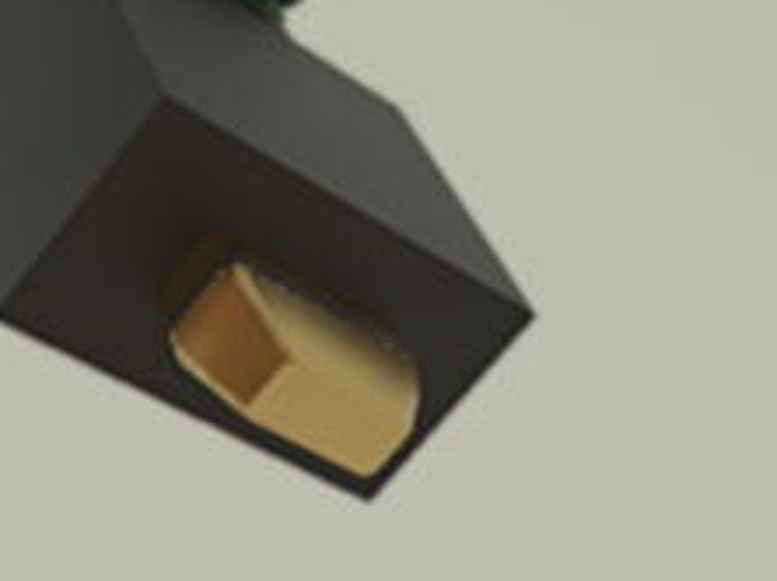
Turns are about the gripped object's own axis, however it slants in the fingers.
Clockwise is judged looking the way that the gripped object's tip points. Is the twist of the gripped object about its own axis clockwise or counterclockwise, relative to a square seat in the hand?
Clockwise
